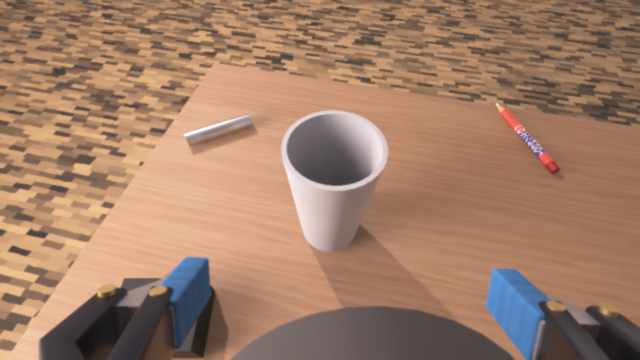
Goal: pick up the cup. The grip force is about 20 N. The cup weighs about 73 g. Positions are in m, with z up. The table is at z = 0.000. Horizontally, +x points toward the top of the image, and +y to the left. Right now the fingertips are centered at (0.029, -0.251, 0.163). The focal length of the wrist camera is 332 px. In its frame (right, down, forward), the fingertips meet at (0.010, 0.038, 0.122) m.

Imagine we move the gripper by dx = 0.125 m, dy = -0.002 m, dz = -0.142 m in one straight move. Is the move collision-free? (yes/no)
no

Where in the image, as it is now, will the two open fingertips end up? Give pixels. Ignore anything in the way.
(277, 200) and (386, 203)

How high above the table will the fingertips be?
0.021 m
